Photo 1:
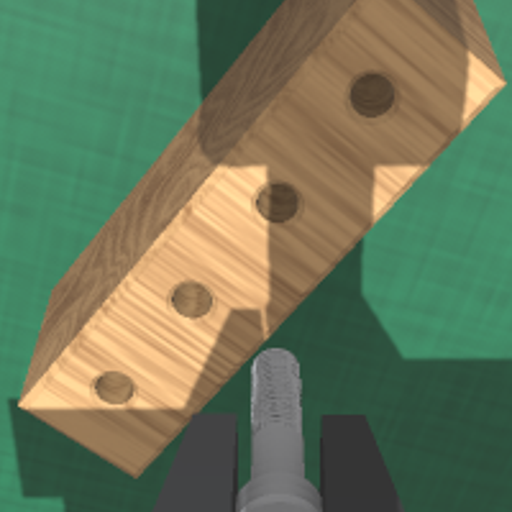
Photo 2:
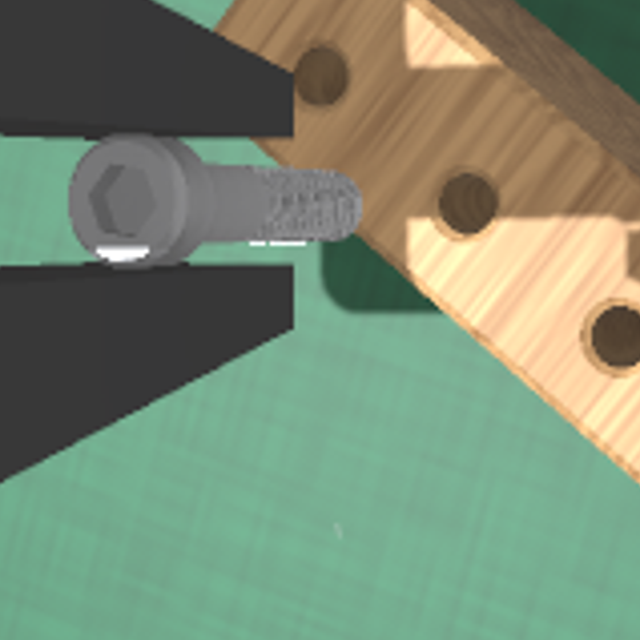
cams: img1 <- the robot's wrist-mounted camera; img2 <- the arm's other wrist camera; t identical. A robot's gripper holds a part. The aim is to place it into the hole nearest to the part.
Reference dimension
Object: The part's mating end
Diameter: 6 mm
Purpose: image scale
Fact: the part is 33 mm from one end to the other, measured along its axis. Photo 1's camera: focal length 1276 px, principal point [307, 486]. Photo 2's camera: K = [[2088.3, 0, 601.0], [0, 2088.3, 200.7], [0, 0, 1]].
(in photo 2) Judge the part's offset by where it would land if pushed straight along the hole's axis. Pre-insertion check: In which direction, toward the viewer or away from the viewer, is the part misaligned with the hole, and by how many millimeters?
Toward the viewer, 3.3 mm
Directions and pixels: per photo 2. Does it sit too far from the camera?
No.
